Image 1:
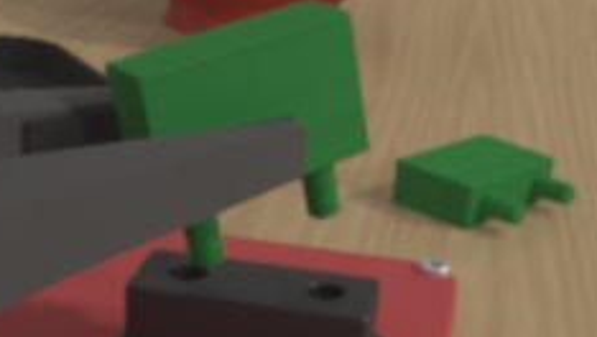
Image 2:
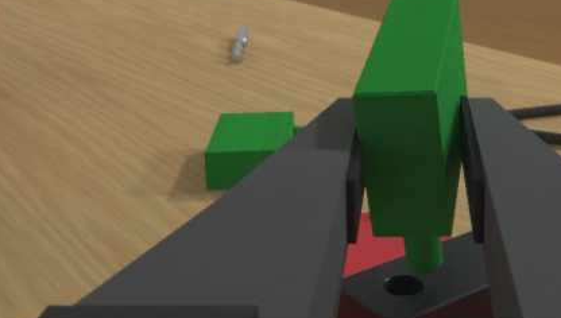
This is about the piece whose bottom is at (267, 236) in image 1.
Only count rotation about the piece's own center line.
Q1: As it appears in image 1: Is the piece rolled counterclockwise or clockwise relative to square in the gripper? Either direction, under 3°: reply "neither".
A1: clockwise
